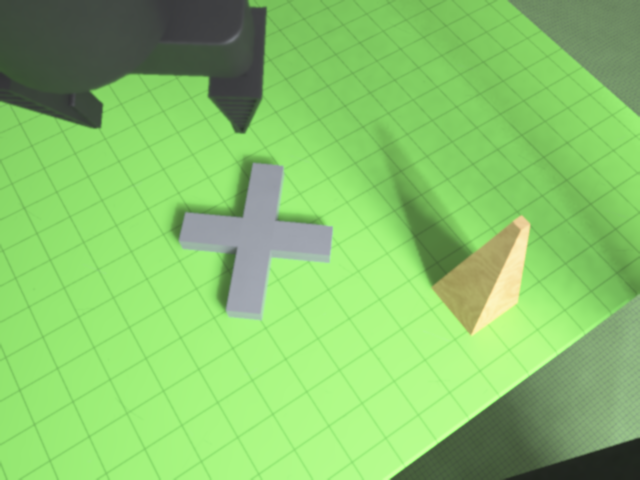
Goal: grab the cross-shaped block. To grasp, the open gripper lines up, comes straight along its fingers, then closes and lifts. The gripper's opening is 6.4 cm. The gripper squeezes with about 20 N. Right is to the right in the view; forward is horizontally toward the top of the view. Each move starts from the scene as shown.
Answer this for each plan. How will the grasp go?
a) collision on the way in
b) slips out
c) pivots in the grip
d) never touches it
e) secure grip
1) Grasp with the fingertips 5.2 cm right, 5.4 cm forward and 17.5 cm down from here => a
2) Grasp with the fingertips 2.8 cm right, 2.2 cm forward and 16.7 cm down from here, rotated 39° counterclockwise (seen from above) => b
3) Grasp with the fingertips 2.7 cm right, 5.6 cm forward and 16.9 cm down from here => e
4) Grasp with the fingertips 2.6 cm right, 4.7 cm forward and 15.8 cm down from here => d
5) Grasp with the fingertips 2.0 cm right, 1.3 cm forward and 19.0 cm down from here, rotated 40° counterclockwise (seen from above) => a
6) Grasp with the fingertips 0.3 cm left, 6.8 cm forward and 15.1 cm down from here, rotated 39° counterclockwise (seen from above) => d
